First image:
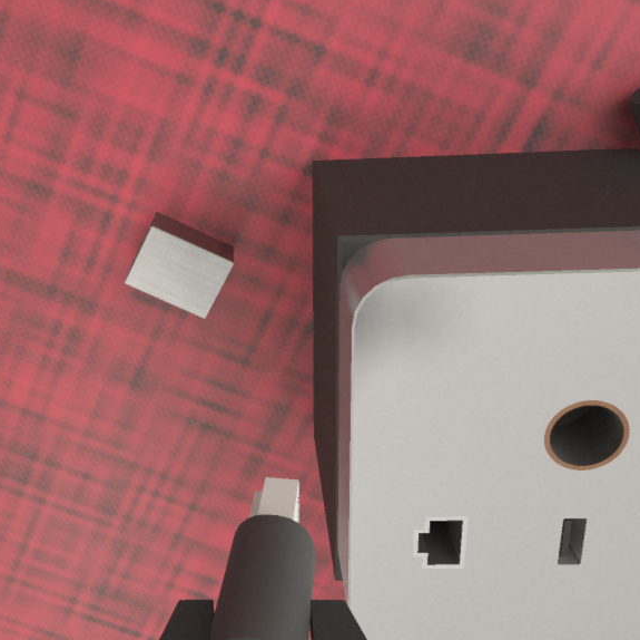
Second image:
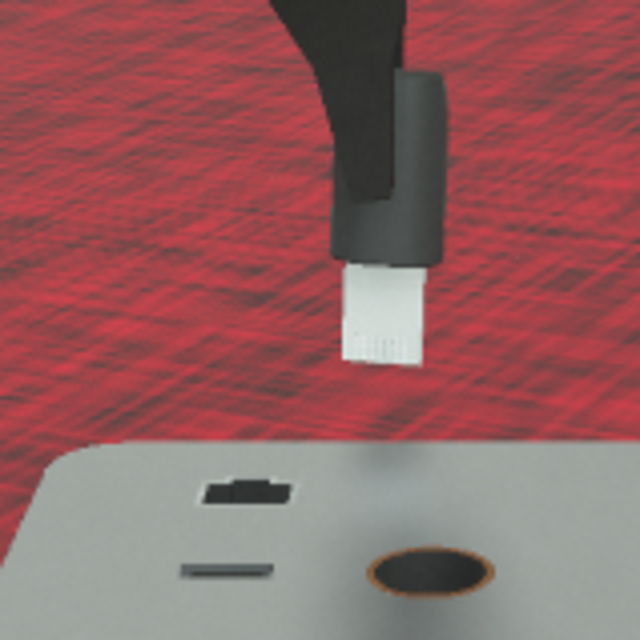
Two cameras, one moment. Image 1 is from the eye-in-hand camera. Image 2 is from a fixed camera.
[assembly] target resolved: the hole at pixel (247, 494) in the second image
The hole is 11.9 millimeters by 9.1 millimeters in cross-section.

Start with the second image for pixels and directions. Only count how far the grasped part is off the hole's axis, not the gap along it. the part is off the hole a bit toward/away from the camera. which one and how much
away, 32.7 mm
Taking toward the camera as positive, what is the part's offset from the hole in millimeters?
-32.7 mm
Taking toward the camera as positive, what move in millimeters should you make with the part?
32.7 mm
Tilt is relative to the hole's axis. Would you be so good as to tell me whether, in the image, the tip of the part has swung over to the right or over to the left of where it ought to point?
It has swung 6° over to the left.
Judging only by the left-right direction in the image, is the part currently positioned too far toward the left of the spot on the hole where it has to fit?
No
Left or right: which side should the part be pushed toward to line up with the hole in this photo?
left
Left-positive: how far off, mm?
-20.5 mm
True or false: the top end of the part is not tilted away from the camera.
False
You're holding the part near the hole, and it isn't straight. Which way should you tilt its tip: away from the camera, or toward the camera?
away
